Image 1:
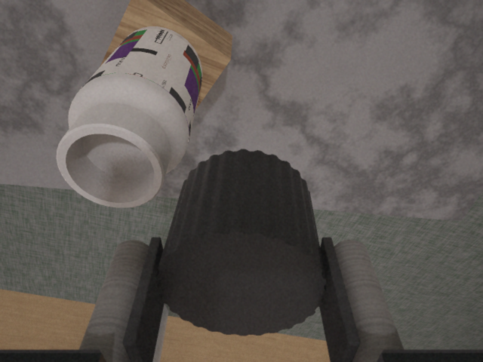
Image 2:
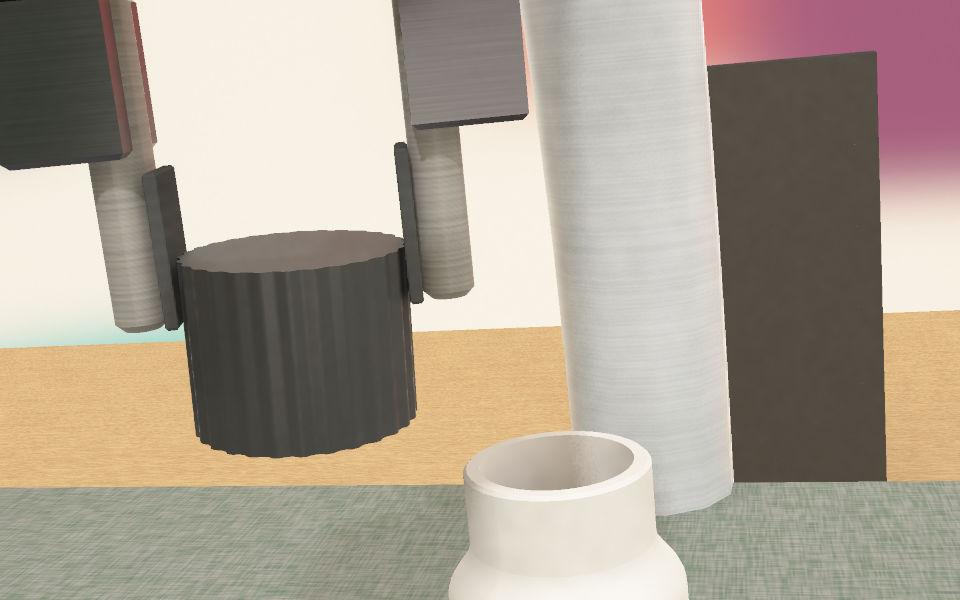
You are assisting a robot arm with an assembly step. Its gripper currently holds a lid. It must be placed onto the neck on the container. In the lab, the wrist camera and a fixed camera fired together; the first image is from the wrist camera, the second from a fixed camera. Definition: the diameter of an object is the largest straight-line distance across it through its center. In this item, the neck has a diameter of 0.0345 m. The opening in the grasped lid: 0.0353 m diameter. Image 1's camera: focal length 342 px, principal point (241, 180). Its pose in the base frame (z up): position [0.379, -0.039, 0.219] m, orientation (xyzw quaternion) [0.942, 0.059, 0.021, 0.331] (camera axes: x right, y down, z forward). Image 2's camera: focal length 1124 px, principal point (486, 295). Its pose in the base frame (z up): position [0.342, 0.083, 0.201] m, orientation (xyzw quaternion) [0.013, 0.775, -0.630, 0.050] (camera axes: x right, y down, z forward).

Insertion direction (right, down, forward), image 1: [0.00, -0.63, 0.78]
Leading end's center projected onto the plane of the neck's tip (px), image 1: (244, 179)
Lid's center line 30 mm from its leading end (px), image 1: (240, 287)
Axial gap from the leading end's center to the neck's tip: 12 mm
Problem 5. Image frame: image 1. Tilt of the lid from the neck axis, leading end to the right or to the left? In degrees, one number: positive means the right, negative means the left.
+3
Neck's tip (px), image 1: (110, 171)
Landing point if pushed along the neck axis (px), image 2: (316, 482)
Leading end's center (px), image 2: (307, 418)
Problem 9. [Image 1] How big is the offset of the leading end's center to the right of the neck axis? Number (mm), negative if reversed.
+43
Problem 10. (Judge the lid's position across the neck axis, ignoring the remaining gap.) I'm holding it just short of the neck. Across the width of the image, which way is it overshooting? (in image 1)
To the right.
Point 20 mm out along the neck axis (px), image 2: (547, 355)
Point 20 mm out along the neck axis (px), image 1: (89, 213)
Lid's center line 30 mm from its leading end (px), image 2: (293, 255)
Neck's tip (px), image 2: (556, 461)
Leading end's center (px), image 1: (245, 204)
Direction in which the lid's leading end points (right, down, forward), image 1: [0.04, -0.60, 0.80]
